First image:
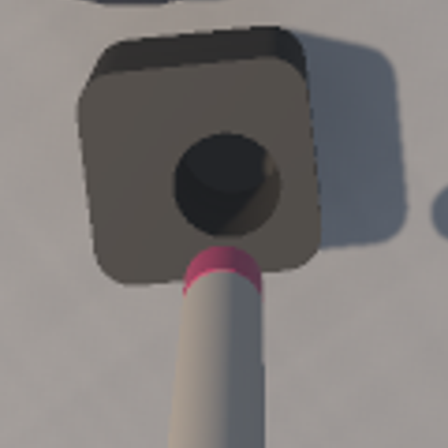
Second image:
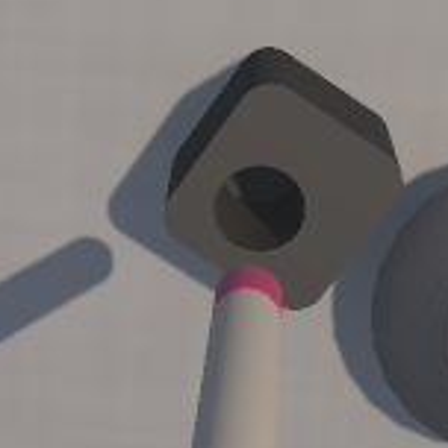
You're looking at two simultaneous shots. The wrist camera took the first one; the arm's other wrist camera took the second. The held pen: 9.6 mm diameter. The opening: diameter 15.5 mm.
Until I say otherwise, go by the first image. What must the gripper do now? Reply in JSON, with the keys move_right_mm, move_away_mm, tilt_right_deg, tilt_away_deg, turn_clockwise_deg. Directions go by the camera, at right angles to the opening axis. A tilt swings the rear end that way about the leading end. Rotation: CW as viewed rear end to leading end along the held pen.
{"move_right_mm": -0.9, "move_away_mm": -1.7, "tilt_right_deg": -1, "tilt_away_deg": -2, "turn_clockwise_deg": 0}
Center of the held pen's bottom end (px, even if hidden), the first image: (223, 279)
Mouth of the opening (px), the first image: (227, 185)
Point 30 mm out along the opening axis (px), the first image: (220, 247)
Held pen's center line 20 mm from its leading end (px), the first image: (221, 340)
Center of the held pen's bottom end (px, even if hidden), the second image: (248, 293)
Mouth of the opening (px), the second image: (259, 209)
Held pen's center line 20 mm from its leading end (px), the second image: (242, 352)
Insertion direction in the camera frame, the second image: [0.00, -0.28, 0.96]
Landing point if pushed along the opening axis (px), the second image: (248, 205)
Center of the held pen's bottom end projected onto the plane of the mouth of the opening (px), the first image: (231, 198)

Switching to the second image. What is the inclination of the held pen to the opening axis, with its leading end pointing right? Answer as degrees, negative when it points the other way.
2

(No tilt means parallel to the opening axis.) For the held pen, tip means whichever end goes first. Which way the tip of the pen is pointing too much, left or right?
It points too much to the right.

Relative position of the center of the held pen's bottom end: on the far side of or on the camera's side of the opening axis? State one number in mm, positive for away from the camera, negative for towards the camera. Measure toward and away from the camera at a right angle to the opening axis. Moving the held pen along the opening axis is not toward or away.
-0.7
